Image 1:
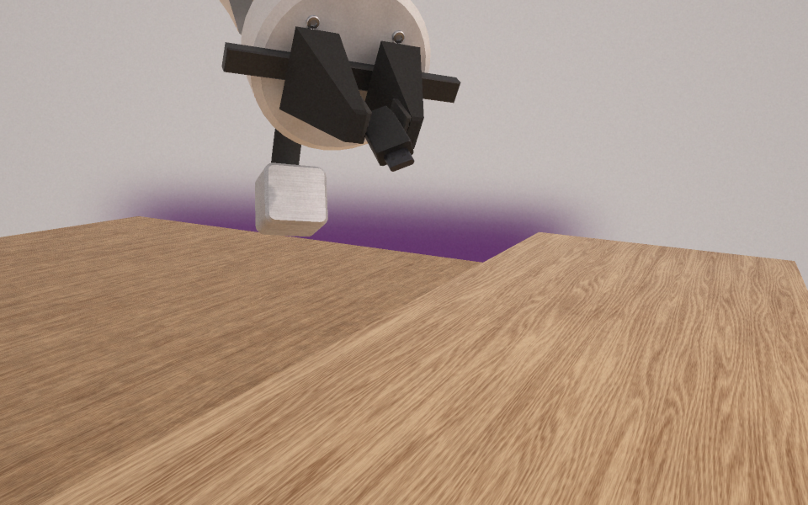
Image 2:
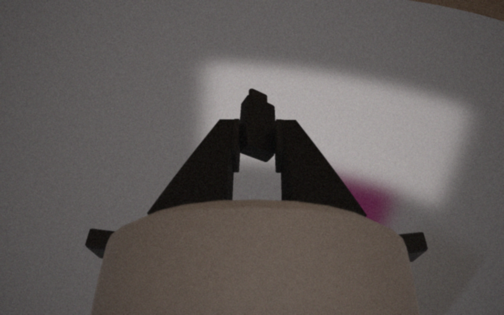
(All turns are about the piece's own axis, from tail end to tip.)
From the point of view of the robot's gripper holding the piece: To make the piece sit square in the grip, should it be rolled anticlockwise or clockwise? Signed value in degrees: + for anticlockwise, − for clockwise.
30
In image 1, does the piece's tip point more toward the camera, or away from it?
toward
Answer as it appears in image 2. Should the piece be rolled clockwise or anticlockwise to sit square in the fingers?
anticlockwise
